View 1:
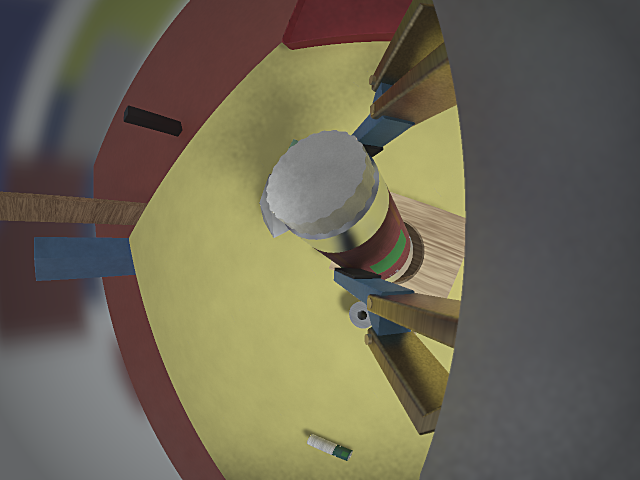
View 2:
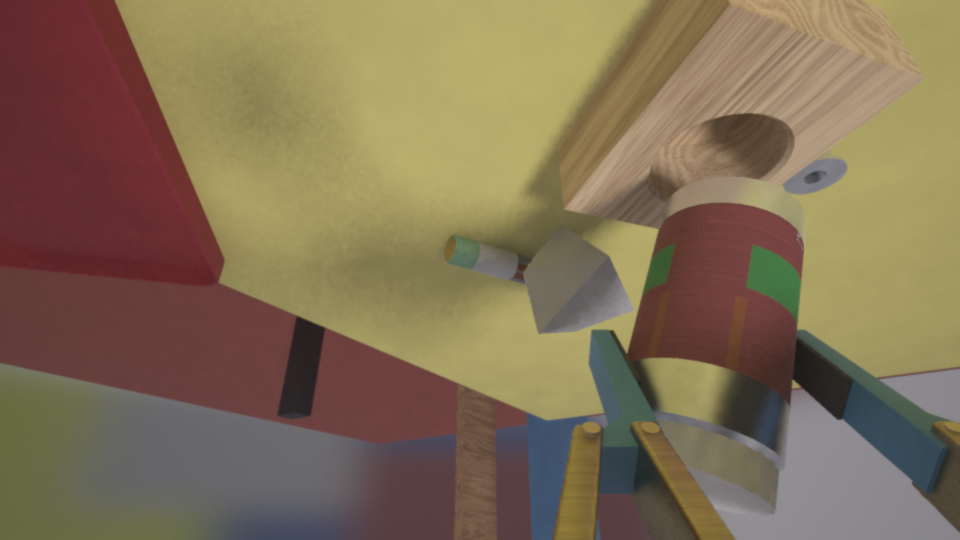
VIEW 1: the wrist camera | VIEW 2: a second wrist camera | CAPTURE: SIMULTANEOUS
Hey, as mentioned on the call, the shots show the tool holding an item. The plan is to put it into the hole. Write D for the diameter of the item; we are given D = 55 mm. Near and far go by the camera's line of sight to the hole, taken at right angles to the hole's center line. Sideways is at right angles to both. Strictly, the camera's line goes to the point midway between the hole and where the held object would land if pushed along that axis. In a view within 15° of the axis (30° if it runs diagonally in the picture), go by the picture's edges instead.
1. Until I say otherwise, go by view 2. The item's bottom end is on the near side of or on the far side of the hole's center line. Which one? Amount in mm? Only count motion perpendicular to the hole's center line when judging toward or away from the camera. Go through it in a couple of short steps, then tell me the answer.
View 2: leading end at [730, 217], hole at [716, 165]
View 1: leading end at [379, 252], hole at [390, 251]
Let g be the gap along the axis, d the offset away from view 2's camera, and s the offset to the right in view 2
s ≈ -0.6 mm
In view 2 it looks 23.3 mm out along the axis: 0.8 g + 0.6 d = 23.3
In view 1 it looks 8.8 mm out along the axis: 0.25 g + 0.9 d - 0.35 s = 8.8
Solving: g = 27.7 mm, d = 1.8 mm
Final answer: Far side, 1.8 mm
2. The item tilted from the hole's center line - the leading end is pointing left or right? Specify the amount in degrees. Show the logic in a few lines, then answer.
Leading end at [730, 217]
50 mm back along its center line: [713, 318]
If it were straight, that would be at [762, 325]
The difference has a component of 45.1 px left
At about 2.88 px/mm, that's 45.1 / 2.88 = 15.7 mm
Its tail end leans asin(15.7 / 50) = 18° that way, so its leading end points right
Final answer: Right, 18 degrees
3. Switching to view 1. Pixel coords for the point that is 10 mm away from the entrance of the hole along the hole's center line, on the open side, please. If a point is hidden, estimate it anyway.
[387, 251]
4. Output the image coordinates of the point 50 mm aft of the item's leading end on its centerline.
[359, 227]
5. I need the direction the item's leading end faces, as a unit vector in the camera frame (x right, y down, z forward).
[0.46, 0.36, 0.81]
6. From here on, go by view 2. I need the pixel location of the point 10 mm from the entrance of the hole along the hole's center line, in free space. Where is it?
[721, 182]
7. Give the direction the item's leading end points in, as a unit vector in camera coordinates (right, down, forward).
[0.36, -0.83, 0.44]
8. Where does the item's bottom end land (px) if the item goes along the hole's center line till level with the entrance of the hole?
[716, 168]
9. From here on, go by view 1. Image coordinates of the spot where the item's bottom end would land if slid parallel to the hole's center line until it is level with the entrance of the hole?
[388, 251]
